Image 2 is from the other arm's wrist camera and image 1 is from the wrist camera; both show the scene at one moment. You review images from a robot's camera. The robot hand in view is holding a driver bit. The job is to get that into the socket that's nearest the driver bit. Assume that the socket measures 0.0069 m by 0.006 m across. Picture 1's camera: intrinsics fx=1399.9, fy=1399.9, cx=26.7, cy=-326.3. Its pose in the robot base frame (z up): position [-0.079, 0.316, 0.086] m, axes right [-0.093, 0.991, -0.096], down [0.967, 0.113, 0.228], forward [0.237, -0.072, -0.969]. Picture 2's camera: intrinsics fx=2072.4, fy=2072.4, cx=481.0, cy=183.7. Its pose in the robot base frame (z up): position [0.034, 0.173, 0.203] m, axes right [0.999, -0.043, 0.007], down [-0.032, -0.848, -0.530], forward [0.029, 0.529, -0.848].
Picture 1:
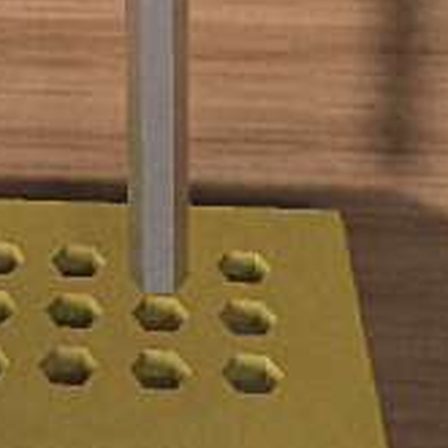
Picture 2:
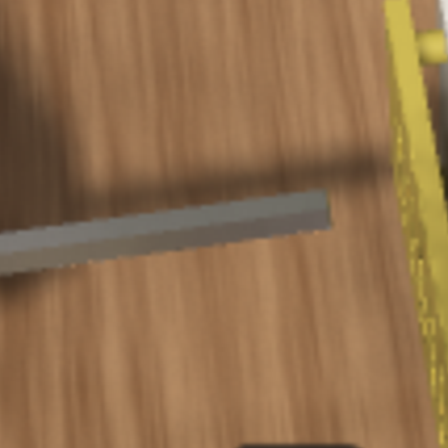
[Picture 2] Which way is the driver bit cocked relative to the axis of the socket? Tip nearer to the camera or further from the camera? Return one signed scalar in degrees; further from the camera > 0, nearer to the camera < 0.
0.0
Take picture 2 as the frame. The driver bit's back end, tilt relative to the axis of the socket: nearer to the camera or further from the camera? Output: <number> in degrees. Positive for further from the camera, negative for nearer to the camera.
0.0
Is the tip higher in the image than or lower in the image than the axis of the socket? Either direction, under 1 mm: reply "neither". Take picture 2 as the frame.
neither
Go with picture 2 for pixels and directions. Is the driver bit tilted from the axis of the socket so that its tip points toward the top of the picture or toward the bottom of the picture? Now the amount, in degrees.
0.0 degrees
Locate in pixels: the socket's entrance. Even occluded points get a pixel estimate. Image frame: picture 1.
(159, 369)
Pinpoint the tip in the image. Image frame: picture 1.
(159, 279)
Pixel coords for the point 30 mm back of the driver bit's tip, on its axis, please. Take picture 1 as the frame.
(157, 28)
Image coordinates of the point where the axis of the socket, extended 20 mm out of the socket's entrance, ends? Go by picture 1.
(158, 210)
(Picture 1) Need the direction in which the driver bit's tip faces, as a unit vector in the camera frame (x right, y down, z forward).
[0.03, 0.97, 0.23]
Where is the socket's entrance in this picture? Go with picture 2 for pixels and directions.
(410, 198)
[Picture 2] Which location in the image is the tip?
(330, 209)
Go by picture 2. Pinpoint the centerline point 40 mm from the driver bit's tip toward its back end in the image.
(47, 247)
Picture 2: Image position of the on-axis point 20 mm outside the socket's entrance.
(270, 217)
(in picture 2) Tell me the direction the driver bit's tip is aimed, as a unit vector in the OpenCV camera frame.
[0.99, -0.14, 0.09]
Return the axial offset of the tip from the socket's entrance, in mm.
11 mm
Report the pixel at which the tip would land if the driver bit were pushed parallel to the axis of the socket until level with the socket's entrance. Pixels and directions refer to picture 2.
(410, 198)
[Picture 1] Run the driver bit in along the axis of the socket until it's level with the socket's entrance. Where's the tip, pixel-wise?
(159, 369)
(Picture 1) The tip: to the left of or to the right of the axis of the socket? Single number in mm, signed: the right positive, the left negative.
0
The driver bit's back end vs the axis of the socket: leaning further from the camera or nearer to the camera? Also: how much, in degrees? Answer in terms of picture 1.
0.0 degrees
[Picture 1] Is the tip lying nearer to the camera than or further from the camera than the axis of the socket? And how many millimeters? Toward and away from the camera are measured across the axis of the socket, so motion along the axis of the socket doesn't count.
0 mm
